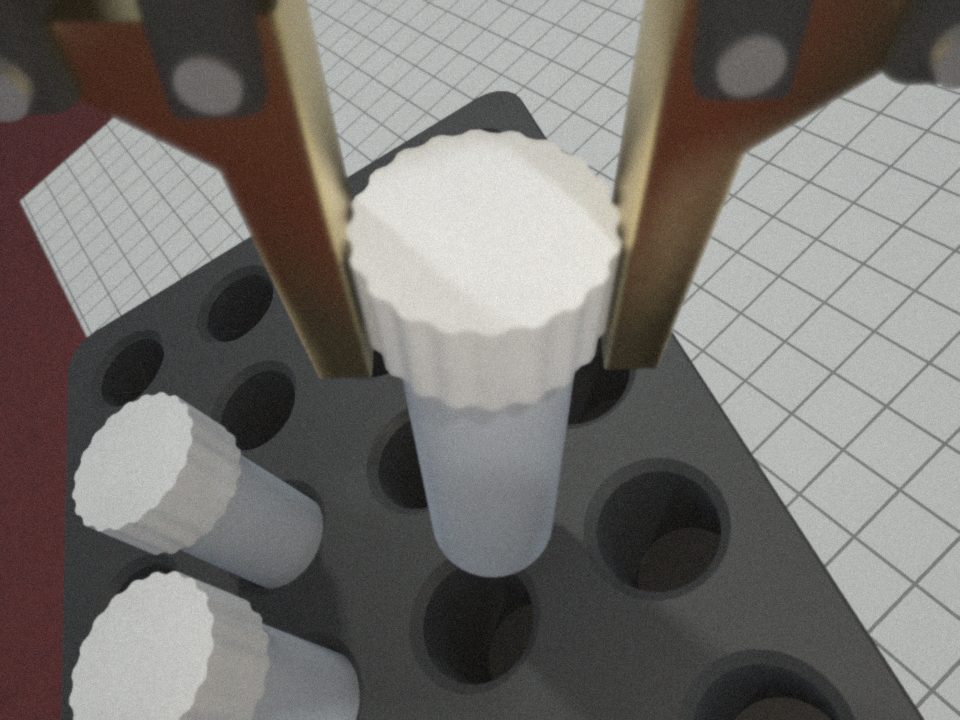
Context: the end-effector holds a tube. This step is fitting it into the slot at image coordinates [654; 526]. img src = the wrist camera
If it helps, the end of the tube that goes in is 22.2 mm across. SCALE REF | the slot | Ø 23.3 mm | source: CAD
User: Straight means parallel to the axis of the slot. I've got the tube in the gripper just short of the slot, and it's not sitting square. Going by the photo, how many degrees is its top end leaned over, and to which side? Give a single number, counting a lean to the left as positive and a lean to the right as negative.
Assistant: -22°
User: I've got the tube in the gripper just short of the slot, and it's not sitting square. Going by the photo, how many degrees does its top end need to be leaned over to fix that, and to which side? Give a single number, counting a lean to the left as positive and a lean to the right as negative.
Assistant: 22°
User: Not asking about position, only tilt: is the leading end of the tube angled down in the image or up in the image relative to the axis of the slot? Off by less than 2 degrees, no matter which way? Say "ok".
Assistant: ok
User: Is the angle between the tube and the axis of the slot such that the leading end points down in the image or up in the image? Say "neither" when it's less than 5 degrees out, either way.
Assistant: neither
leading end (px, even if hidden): (492, 519)
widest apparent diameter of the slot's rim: 126 px
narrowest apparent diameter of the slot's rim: 120 px
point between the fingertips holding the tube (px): (486, 335)
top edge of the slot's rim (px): (647, 468)
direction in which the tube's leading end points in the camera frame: [0.03, 0.55, 0.84]
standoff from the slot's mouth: 12.3 mm
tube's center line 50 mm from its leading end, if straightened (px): (351, 396)
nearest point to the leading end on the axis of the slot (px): (638, 502)
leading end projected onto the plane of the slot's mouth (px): (516, 540)
